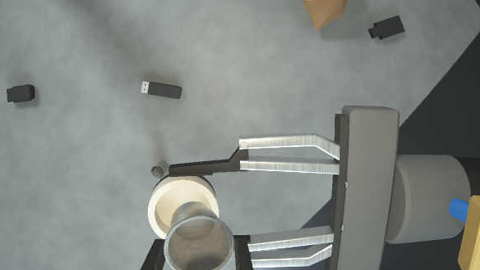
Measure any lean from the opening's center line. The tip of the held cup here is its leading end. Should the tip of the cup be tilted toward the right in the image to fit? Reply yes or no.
yes
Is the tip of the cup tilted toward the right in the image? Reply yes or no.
no
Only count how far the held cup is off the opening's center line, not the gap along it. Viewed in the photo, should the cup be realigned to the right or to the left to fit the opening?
Left
